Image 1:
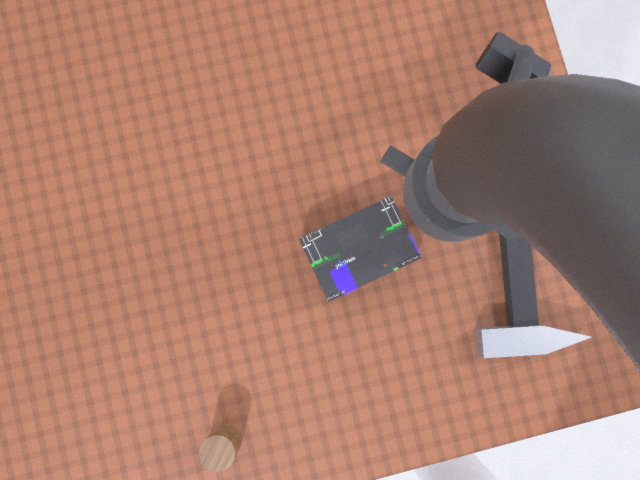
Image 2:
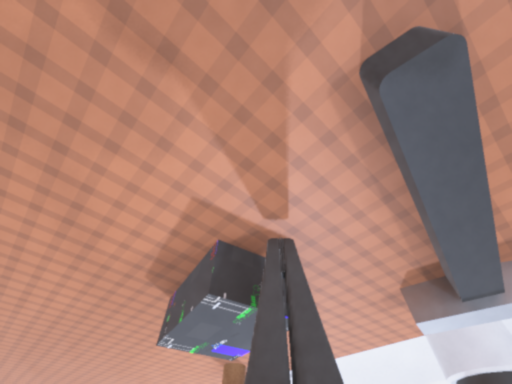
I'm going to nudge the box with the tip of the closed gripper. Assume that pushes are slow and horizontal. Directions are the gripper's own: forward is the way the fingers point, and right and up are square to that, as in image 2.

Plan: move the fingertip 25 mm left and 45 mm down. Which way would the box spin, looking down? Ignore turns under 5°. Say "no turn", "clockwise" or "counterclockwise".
no turn
